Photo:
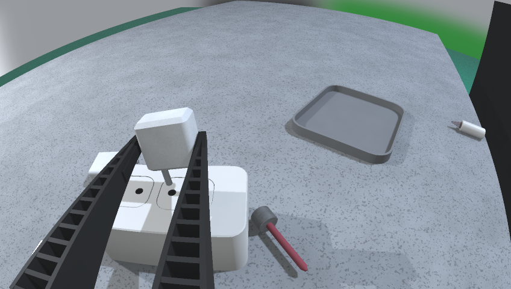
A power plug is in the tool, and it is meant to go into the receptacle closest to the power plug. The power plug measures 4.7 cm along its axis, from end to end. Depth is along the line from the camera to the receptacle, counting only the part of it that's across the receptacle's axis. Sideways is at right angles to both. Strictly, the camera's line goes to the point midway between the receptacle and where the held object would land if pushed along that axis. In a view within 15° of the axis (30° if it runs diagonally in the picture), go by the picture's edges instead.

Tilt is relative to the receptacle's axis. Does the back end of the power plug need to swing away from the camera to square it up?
No
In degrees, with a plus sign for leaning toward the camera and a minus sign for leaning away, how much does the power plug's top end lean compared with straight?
-11°
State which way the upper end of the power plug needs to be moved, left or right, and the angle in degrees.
Right, 4 degrees
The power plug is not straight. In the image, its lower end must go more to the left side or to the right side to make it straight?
left
